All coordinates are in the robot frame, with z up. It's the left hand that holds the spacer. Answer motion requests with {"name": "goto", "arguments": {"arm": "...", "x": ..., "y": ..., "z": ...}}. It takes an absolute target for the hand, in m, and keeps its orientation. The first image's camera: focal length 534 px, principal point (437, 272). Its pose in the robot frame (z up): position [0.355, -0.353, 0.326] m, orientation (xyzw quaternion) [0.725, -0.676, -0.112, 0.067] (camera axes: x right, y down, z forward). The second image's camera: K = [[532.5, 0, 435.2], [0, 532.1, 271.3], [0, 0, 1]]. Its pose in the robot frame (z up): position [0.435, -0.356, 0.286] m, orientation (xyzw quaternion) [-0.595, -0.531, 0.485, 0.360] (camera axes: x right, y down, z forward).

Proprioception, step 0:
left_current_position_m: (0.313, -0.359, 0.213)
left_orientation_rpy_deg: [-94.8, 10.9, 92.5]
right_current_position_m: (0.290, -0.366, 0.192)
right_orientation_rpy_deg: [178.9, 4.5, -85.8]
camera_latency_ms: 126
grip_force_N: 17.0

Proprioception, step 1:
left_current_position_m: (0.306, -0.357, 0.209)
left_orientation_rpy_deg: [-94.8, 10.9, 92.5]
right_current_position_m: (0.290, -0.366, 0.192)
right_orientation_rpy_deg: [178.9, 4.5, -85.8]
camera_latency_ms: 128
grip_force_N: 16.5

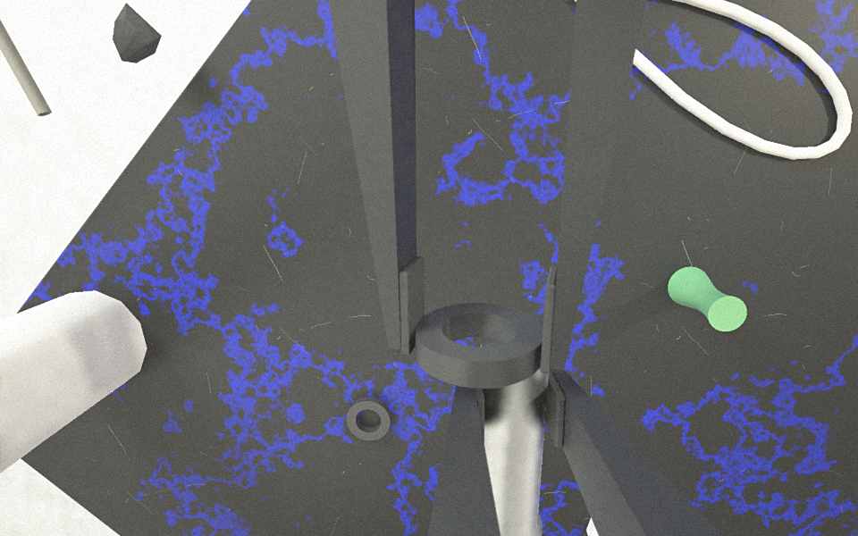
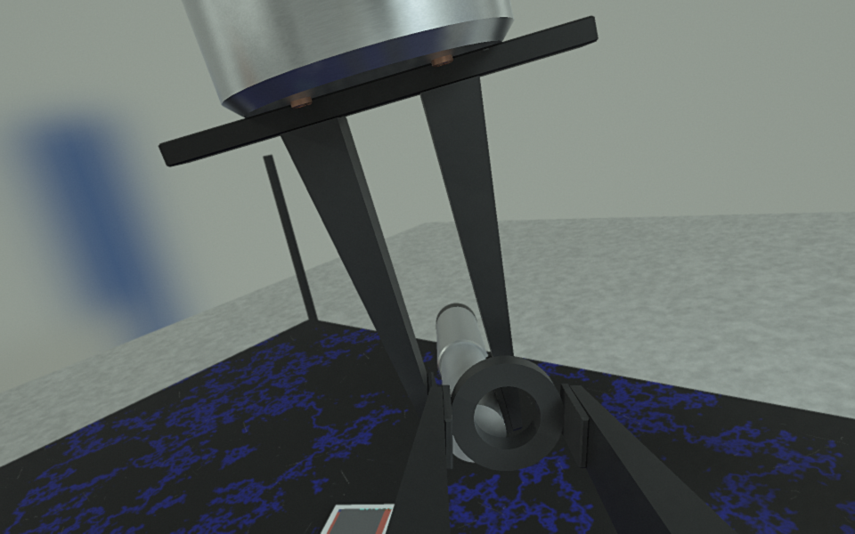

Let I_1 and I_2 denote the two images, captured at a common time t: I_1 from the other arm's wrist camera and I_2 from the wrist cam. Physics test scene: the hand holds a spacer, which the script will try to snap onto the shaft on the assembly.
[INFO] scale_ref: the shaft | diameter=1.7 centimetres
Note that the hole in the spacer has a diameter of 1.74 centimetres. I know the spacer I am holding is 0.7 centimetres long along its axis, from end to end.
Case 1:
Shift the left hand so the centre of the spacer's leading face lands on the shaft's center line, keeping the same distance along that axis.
{"name": "goto", "arguments": {"arm": "left", "x": 0.307, "y": -0.366, "z": 0.203}}

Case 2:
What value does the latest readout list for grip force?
16.5 N
